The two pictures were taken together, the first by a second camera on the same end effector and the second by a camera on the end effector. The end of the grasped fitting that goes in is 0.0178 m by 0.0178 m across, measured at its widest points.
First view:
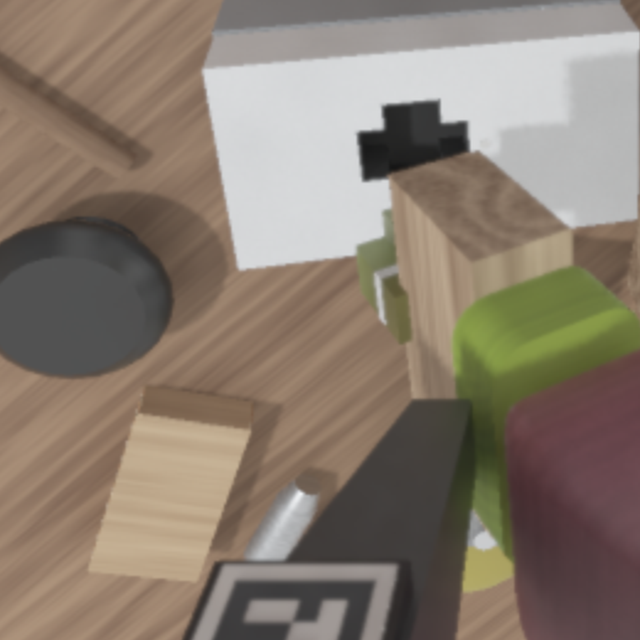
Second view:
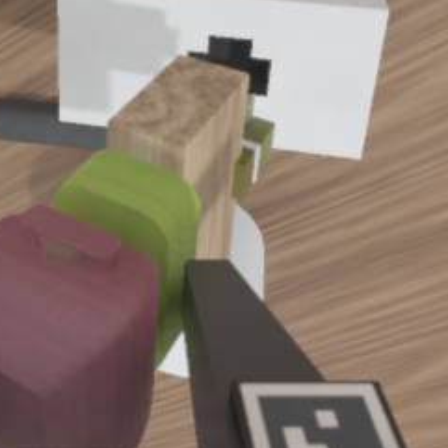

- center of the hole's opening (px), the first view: (415, 151)
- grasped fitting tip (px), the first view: (409, 249)
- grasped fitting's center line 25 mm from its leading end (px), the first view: (477, 328)
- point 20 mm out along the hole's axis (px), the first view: (421, 206)
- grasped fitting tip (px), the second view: (233, 125)
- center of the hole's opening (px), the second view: (227, 73)
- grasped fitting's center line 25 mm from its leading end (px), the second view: (181, 190)
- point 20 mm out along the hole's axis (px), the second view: (222, 117)
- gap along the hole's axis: 27.7 mm
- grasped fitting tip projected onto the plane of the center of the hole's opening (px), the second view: (239, 63)
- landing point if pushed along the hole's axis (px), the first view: (402, 168)
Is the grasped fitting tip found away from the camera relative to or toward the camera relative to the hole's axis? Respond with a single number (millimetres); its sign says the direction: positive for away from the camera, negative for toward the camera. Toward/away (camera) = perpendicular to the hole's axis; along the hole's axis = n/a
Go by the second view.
-3.2
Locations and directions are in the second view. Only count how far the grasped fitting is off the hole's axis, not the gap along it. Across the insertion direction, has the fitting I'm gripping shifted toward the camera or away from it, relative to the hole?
It has shifted toward the camera.
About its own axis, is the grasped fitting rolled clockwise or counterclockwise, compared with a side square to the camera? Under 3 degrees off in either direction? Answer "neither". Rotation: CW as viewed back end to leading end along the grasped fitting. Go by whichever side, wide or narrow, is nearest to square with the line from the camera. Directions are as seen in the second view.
counterclockwise
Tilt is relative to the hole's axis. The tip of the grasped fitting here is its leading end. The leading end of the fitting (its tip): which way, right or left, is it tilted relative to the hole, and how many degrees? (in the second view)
Right, 20°
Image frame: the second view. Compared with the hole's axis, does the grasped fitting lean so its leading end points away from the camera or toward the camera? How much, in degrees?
toward, 1 degree
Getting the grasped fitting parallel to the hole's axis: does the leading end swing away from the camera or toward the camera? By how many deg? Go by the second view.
away, 1 degree
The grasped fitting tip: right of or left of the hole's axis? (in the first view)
left
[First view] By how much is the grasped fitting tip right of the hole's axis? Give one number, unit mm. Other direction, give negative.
-2.6
